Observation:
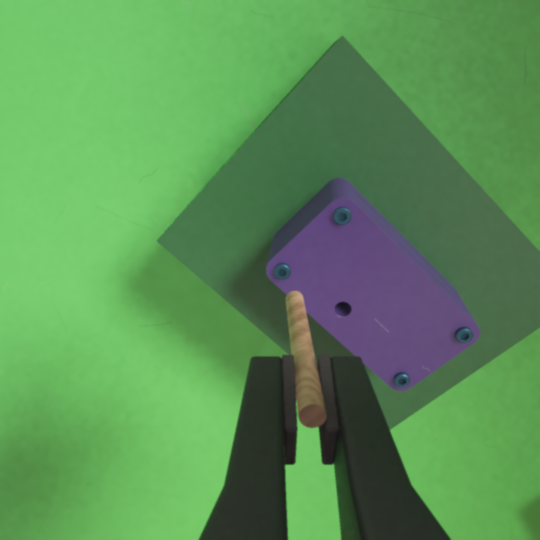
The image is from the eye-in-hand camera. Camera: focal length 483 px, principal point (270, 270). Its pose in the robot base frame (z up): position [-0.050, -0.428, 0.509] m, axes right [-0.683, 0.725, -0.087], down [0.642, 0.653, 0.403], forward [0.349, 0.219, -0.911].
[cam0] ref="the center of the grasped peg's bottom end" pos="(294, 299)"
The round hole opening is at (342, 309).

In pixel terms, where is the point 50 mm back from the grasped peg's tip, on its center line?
(311, 408)
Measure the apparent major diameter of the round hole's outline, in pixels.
17 px
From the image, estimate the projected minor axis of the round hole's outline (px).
15 px
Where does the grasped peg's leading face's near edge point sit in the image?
(294, 290)
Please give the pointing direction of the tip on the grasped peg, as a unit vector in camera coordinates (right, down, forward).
[-0.01, -0.33, 0.94]
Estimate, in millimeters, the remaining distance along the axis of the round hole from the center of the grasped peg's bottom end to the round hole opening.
31 mm
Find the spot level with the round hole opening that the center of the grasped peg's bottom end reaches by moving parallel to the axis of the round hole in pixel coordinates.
(298, 256)
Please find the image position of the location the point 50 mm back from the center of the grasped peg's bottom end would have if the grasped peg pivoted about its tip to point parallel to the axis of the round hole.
(283, 425)
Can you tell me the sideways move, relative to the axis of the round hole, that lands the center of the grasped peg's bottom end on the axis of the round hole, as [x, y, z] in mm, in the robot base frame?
[3.2, 24.9, 0.0]
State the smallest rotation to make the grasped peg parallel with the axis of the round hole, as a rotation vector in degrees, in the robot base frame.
[1, 7, 0]
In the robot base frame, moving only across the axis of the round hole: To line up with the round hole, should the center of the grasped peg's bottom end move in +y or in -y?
+y
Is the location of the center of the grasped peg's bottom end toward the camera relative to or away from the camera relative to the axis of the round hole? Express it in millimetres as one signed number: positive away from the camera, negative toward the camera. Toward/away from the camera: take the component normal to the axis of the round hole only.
-20
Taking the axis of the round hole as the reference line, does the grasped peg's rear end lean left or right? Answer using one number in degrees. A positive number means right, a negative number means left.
+6
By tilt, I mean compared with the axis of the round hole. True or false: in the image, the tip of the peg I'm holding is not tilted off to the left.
False
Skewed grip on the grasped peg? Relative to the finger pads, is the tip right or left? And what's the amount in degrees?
left, 1°
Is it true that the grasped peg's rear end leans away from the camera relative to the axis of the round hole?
no
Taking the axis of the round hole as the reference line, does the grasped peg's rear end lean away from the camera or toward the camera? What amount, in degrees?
toward, 4°
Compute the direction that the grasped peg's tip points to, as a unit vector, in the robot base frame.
[0.13, -0.02, -0.99]
